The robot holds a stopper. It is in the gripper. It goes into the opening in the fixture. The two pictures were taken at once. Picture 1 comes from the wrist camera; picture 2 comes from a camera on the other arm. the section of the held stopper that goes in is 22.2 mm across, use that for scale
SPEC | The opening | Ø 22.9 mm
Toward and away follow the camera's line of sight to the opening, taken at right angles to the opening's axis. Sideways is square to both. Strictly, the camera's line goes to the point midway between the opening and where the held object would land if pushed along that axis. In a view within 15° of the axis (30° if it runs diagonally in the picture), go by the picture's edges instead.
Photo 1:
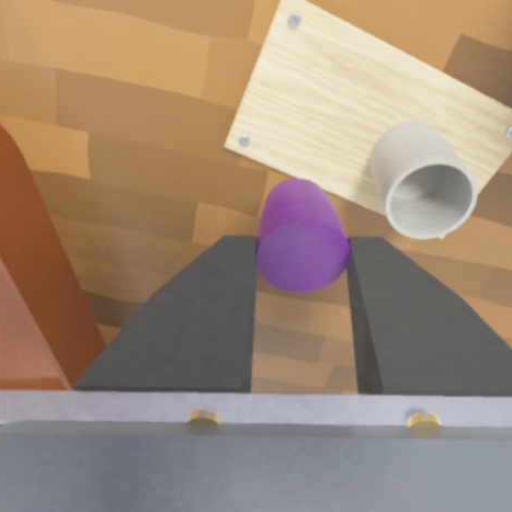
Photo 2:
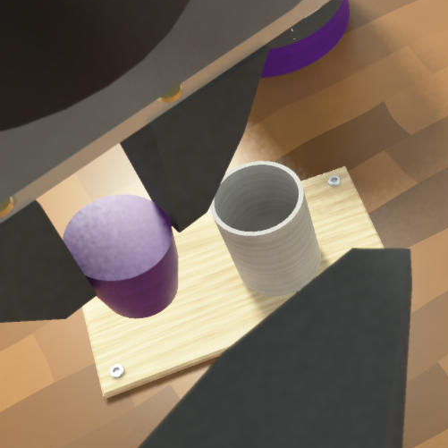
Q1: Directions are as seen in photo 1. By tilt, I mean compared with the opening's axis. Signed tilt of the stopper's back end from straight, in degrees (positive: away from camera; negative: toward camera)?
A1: +7°
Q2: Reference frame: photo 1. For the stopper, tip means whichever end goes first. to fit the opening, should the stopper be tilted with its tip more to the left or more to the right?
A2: right
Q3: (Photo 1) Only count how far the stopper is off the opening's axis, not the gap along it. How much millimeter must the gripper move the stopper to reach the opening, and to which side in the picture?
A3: 36.6 mm to the right
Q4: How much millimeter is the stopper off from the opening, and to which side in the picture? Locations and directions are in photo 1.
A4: 36.6 mm to the left
